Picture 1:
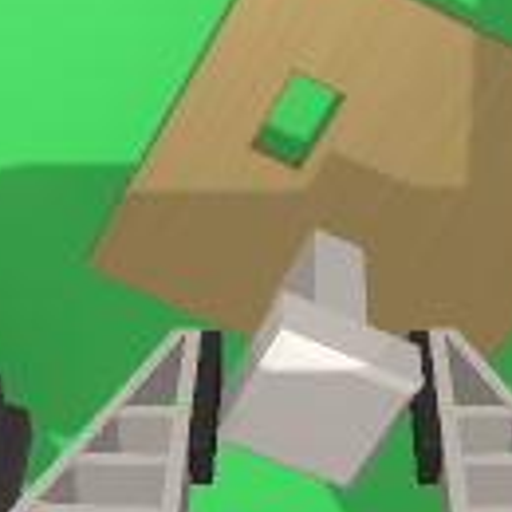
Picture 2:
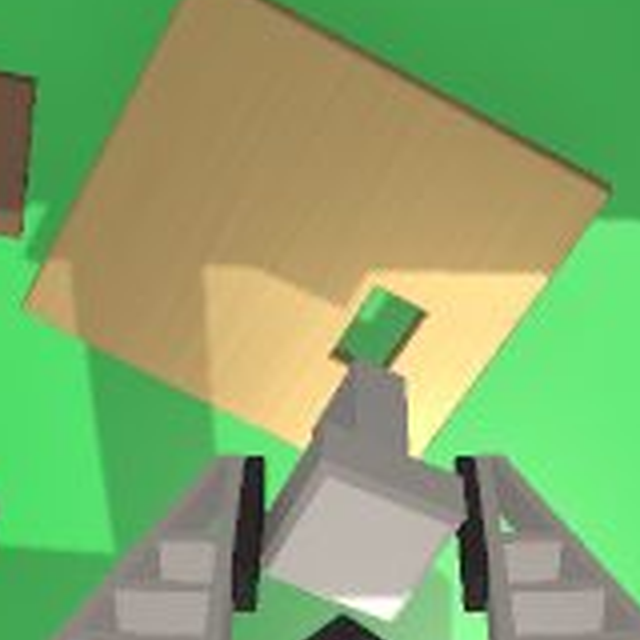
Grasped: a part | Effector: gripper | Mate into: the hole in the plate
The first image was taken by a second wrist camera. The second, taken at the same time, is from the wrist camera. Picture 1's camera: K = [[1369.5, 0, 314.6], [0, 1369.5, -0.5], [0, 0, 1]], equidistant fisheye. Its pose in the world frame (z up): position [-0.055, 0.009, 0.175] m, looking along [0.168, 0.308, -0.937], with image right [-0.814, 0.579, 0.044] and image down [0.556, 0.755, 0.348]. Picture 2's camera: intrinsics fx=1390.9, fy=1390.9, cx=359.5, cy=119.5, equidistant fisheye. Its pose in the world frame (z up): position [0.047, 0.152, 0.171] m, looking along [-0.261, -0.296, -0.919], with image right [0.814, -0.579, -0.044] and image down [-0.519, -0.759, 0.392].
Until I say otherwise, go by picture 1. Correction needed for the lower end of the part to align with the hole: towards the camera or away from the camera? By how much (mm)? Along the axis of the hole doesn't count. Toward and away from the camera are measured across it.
Towards, 7.1 mm

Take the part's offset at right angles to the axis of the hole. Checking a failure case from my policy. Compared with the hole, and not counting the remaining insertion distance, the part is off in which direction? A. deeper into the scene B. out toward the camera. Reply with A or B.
A

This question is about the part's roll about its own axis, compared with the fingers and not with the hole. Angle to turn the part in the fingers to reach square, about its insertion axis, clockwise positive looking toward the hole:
-27°

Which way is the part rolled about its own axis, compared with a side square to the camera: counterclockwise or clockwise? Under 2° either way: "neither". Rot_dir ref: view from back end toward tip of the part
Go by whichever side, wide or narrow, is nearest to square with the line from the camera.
Clockwise

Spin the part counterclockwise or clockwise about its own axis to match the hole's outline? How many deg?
Clockwise, 2°
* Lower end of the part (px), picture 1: (316, 274)
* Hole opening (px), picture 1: (296, 123)
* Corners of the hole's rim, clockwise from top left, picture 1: (295, 73), (344, 98), (298, 172), (249, 148)
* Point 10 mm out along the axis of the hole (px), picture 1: (299, 158)
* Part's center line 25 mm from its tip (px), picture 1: (316, 409)
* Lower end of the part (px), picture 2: (358, 403)
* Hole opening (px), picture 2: (377, 335)
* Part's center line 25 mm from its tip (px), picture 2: (358, 540)
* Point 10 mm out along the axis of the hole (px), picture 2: (375, 376)
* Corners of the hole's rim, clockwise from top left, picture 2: (376, 289), (425, 313), (378, 380), (331, 356)
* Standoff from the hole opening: 26.2 mm
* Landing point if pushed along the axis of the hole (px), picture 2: (367, 289)
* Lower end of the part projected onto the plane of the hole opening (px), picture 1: (307, 171)

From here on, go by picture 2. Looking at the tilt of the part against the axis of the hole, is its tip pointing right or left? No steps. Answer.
Left

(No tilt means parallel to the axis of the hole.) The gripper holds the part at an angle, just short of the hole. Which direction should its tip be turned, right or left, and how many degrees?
Right, 2 degrees
